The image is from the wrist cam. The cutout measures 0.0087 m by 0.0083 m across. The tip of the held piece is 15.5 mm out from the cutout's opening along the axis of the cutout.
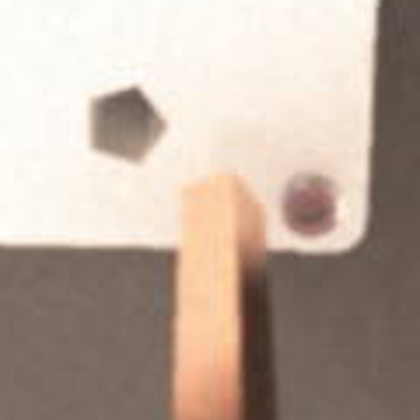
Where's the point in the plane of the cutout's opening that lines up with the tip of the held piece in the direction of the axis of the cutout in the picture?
(227, 143)
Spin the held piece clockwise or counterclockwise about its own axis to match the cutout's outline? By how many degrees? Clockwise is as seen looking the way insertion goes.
1 degree clockwise
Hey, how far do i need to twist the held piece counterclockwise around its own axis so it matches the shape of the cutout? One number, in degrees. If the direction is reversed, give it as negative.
-1
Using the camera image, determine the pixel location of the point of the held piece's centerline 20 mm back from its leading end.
(220, 306)
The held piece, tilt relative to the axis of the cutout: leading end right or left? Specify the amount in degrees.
3 degrees left
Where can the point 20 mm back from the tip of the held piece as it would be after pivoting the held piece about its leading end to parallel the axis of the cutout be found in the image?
(207, 308)
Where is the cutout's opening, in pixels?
(124, 125)
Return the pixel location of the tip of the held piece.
(219, 208)
